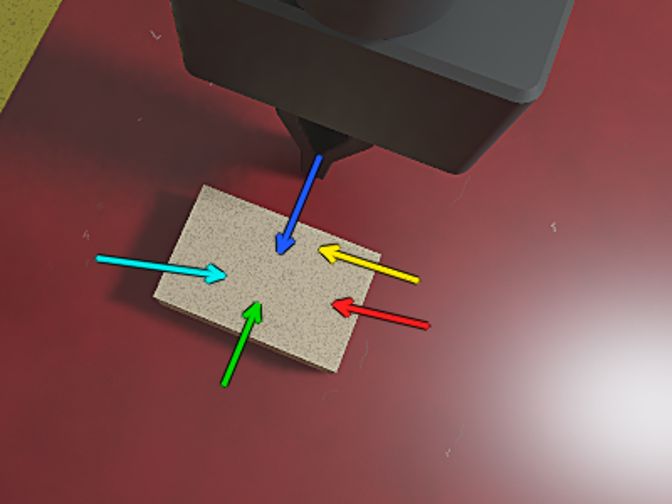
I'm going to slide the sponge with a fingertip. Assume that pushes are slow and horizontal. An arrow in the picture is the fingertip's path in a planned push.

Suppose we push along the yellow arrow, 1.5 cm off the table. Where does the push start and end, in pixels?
From [416, 280] to [322, 249]

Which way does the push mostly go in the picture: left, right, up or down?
left

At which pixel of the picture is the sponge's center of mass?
[267, 280]

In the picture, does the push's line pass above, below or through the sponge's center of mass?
Above it

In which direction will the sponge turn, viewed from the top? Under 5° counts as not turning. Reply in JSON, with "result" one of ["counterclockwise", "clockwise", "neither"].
{"result": "counterclockwise"}
